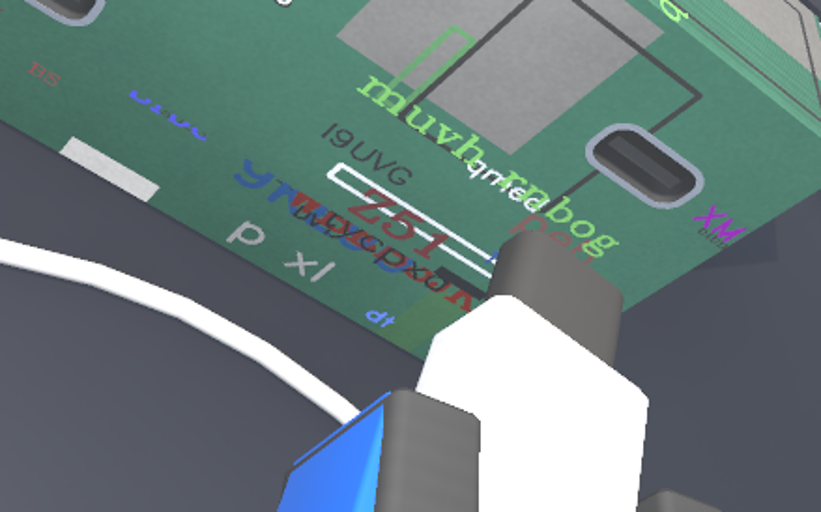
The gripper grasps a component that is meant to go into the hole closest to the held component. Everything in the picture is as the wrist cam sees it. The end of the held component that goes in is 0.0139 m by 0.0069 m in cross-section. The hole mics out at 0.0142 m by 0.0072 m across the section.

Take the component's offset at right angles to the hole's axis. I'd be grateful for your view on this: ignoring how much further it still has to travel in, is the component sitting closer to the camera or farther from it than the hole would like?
closer
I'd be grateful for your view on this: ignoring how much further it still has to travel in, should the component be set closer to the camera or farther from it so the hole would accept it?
farther
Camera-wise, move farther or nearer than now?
Farther
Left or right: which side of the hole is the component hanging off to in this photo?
left
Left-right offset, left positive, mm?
8.8 mm
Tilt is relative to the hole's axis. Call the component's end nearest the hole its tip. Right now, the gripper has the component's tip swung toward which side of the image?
Right
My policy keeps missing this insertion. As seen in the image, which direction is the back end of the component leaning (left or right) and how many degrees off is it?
Left, 6 degrees
